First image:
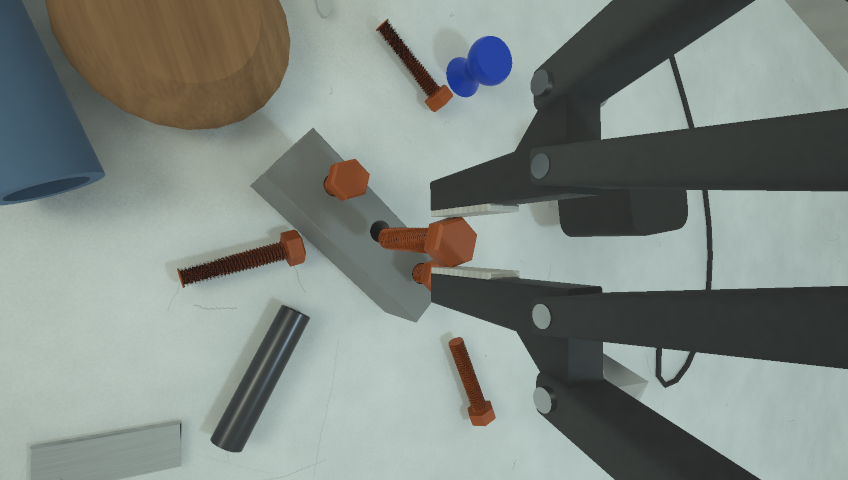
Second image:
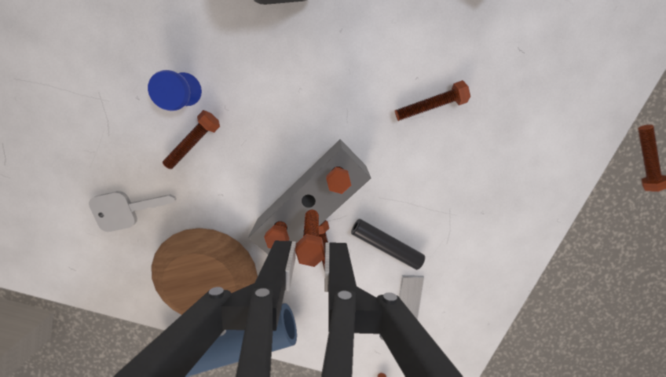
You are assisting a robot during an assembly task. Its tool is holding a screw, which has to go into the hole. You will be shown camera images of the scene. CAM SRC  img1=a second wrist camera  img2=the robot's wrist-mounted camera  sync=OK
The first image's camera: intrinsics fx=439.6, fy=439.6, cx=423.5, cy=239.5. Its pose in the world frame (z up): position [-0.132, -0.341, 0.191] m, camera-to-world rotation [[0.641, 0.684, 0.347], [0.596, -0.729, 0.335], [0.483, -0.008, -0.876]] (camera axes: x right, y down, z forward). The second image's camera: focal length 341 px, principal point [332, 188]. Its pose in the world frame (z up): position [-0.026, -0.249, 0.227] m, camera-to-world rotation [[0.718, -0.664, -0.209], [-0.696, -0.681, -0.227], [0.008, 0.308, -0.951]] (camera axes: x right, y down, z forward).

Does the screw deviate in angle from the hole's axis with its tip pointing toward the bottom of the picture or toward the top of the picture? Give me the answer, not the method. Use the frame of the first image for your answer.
up

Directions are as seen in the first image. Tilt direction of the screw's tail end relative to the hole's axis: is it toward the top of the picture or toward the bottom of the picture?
down

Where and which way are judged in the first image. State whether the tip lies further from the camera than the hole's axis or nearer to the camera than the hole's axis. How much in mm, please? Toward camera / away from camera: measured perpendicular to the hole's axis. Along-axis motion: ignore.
3.4 mm nearer

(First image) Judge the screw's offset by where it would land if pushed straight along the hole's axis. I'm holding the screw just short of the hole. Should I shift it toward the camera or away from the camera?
I should shift it away from the camera.
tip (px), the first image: [387, 238]
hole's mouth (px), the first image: [380, 231]
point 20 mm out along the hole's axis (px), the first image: [402, 230]
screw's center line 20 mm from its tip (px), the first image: [413, 239]
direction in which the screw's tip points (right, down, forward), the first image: [-0.49, -0.03, 0.87]
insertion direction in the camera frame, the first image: [-0.48, 0.01, 0.88]
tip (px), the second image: [311, 215]
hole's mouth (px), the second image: [308, 201]
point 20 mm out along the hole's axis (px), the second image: [306, 213]
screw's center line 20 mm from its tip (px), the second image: [311, 230]
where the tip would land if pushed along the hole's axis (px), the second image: [313, 206]
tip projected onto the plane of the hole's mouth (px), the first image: [372, 238]

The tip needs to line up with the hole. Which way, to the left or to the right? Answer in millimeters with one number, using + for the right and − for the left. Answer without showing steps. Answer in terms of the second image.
-3.3
